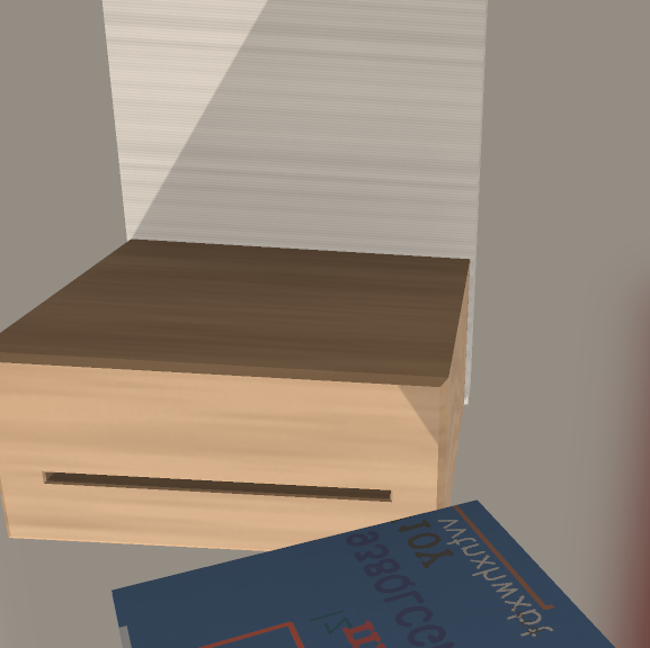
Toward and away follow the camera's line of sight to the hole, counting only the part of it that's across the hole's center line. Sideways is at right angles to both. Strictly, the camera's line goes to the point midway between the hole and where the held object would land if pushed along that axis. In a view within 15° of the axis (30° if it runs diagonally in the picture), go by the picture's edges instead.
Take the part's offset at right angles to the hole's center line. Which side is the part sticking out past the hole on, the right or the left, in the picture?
right

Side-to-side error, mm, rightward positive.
16 mm

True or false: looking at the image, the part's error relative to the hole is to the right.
True

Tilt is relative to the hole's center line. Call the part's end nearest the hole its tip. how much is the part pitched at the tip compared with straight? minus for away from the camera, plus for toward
-15°

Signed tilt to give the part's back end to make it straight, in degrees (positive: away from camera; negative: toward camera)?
+15°

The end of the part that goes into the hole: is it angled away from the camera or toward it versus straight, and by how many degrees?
Away from the camera, 15°

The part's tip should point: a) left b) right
b
